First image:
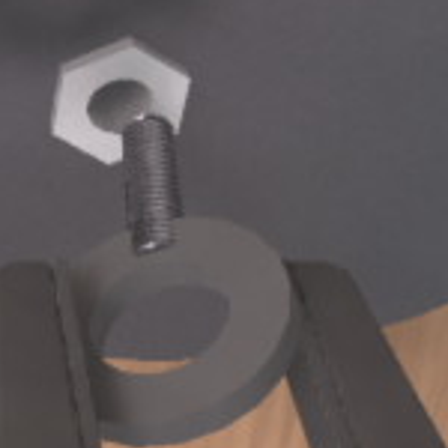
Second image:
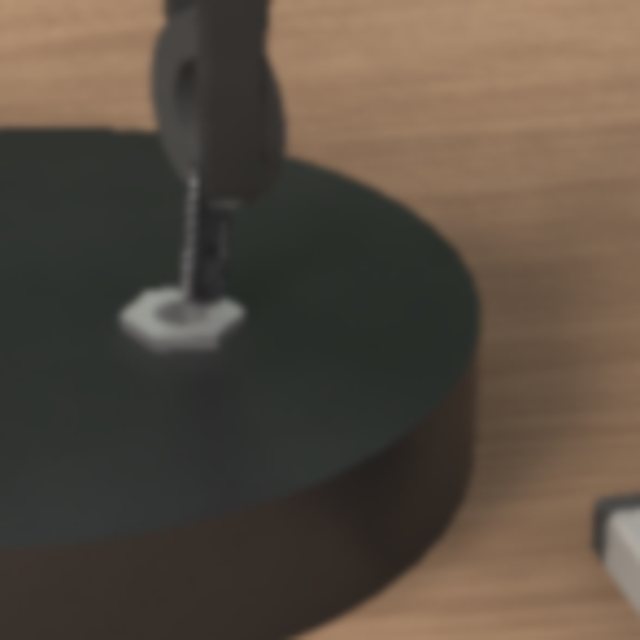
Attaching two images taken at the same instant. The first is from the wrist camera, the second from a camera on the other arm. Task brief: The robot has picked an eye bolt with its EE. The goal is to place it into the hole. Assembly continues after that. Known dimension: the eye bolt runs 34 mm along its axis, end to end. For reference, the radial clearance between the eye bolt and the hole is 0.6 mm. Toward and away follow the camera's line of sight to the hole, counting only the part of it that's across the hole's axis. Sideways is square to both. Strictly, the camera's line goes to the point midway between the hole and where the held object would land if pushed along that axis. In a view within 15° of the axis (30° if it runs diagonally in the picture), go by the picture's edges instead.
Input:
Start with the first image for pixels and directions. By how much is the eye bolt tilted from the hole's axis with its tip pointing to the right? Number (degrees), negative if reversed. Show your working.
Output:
Tip at x=148, y=133
30 mm back along its center line: x=170, y=391
If it were straight, that would be at x=233, y=378
The difference has a component of 63.7 px to the left
At about 13.41 px/mm, that's 63.7 / 13.41 = 4.8 mm
Its back end leans asin(4.8 / 30) = 9° that way, so its tip points to the right
Final answer: 9
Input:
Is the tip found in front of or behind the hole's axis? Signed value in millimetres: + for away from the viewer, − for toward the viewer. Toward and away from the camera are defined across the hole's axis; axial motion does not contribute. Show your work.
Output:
The first image: tip at x=148, y=133, hole at x=120, y=106
The second image: tip at x=202, y=296, hole at x=181, y=312
Let g be the gap along the axis, d the offset away from the first image's camera, and s the offset to the right in the first image
s ≈ 1.6 mm
In the first image it looks 3.0 mm out along the axis: 0.62 g + 0.78 d - 0.01 s = 3.0
In the second image it looks 1.8 mm out along the axis: 0.9 g + 0.21 d + 0.39 s = 1.8
Solving: g = 0.5 mm, d = 3.5 mm
Final answer: 3.5
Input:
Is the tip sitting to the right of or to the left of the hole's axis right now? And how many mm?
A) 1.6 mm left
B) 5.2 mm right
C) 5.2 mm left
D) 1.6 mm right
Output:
D
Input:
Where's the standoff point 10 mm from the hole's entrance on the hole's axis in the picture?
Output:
x=144, y=176
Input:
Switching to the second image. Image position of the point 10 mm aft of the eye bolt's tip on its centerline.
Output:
x=208, y=218
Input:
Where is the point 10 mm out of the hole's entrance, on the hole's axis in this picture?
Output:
x=180, y=228
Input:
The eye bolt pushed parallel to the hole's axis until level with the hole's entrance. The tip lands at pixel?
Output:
x=202, y=300
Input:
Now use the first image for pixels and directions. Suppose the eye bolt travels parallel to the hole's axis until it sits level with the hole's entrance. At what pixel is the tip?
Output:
x=147, y=129
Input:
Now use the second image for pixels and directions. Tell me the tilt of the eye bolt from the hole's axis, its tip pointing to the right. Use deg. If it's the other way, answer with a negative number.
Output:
-4
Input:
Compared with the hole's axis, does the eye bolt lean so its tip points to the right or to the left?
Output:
left
